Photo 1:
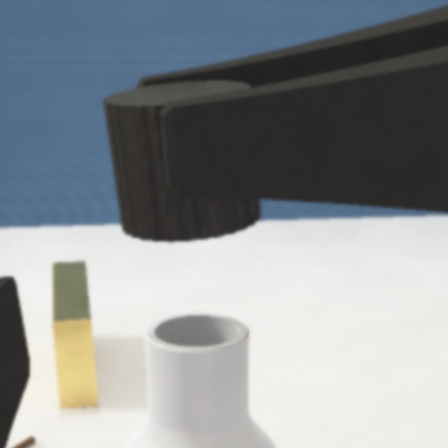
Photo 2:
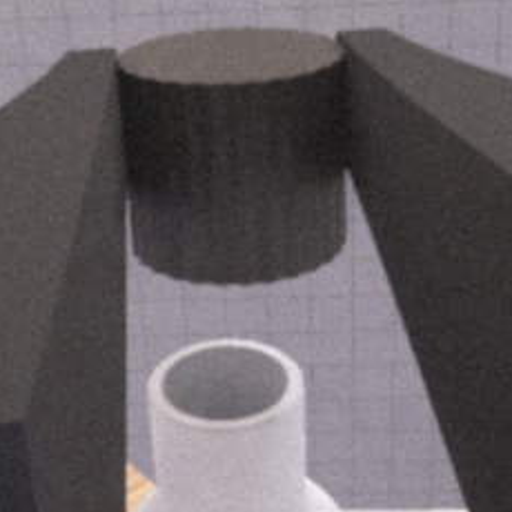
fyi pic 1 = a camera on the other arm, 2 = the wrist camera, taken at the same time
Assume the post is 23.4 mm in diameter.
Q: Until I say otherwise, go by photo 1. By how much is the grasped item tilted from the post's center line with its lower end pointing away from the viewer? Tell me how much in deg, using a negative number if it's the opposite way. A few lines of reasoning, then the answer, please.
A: If it were straight, the grasped item would be seen about 75° from end-on
It's seen about 75° from end-on
Its back end leans 75 - 75 = 0°
Answer: 0

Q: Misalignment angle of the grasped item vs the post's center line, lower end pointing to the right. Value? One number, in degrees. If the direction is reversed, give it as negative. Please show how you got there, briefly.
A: Lower end at (191, 221)
20 mm back along its center line: (181, 126)
If it were straight, that would be at (189, 126)
The difference has a component of 8.1 px to the left
At about 4.87 px/mm, that's 8.1 / 4.87 = 1.7 mm
Its back end leans asin(1.7 / 20) = 5° that way, so its lower end points to the right
Answer: +5

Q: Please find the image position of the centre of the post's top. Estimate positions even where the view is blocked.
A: (197, 330)

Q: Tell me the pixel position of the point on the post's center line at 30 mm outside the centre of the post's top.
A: (194, 197)

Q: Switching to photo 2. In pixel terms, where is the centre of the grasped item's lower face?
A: (238, 239)

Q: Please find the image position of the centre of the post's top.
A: (224, 381)

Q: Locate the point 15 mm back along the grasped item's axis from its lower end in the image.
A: (234, 137)

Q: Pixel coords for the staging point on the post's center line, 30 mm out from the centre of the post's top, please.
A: (213, 202)

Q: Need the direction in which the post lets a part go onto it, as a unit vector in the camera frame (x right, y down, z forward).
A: [0.06, 0.89, 0.46]

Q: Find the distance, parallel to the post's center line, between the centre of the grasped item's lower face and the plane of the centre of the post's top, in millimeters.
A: 23.9 mm

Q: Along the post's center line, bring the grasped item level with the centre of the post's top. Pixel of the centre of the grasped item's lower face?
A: (245, 379)

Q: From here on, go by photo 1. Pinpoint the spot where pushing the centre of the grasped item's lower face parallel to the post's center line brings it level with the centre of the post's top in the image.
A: (194, 325)

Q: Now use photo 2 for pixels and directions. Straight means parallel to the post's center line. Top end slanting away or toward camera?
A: away

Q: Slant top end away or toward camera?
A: toward
